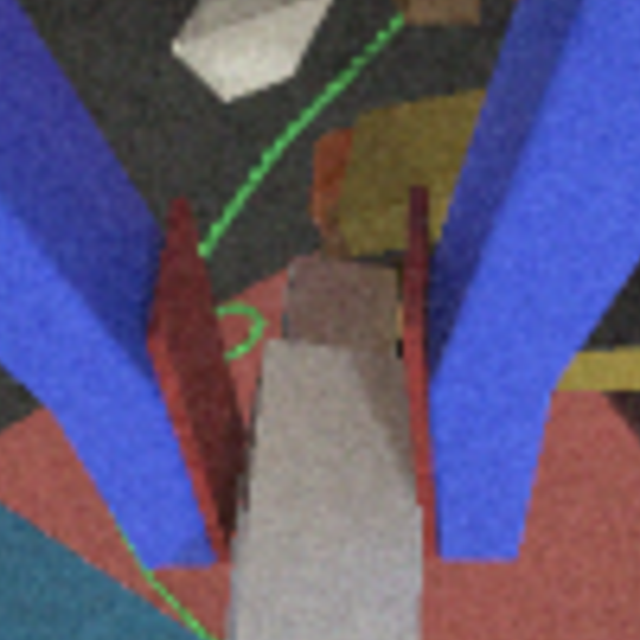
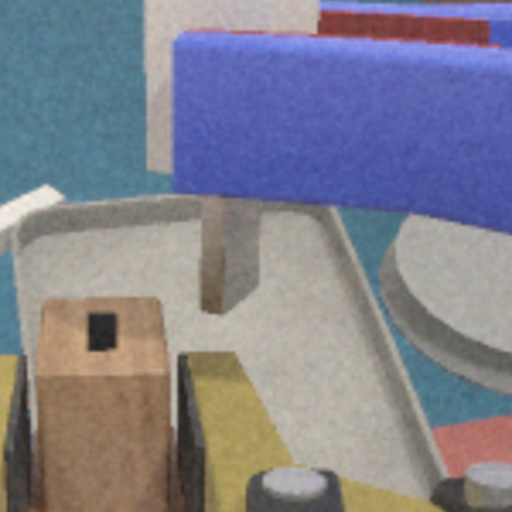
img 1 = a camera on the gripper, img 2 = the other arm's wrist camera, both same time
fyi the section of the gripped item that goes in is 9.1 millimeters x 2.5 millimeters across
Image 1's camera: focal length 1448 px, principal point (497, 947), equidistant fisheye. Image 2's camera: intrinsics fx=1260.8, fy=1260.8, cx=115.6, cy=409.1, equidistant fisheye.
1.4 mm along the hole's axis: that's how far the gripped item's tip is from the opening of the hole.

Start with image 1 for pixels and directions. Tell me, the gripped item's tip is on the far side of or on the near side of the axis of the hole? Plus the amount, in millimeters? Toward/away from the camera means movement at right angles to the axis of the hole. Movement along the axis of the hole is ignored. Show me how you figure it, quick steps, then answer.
Image 1: leading end at (343, 271), hole at (430, 341)
Image 2: leading end at (230, 299), hole at (102, 330)
Let g be the gap along the axis, d the offset away from image 1's camera, and s the offset to the right in image 1
s ≈ -7.9 mm
In image 1 it looks -6.0 mm out along the axis: 0.76 g + 0.65 d + 0.03 s = -6.0
In image 2 it looks 12.5 mm across the axis (right is positive): -0.95 d - 0.32 s = 12.5
Solving: g = 1.4 mm, d = -10.5 mm
Answer: near side, 10.5 mm
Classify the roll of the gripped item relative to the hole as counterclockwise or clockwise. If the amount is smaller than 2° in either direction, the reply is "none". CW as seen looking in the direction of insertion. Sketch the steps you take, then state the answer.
Across its leading end, its midline runs from (292, 263) to (394, 279)
Matched to the hole, that would run from (294, 280) to (393, 262)
So it's rolled about 29° clockwise
Answer: clockwise
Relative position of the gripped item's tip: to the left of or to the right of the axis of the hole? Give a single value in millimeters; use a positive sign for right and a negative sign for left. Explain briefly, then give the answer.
Leading end at (343, 271), hole at (430, 341)
Gap along the axis ≈ 1.4 mm
Pushed straight in, it lands at (344, 259)
Its miss has a component of 90.5 px left
Scale that way ≈ 11.45 px/mm
Offset = 90.5 / 11.45 = 7.9 mm
Answer: -7.9
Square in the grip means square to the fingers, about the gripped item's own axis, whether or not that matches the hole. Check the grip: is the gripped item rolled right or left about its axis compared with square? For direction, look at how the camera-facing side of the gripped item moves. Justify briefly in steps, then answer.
Across its leading end, its midline runs from (292, 263) to (394, 279)
Square in the fingers, that would run from (292, 273) to (395, 269)
So it's rolled about 16° right
Answer: right
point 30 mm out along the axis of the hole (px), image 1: (422, 624)
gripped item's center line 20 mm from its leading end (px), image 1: (329, 458)
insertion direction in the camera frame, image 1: [0.00, -0.96, 0.28]
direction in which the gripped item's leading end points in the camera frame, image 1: [0.00, -0.96, 0.28]
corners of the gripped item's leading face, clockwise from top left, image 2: (200, 311), (235, 283), (258, 287), (224, 315)
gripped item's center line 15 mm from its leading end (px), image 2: (232, 149)
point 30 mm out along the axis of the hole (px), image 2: (95, 13)
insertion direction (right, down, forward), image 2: [0.01, 0.90, 0.44]
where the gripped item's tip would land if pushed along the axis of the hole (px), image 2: (229, 312)
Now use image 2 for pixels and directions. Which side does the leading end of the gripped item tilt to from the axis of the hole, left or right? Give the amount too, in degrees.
0°
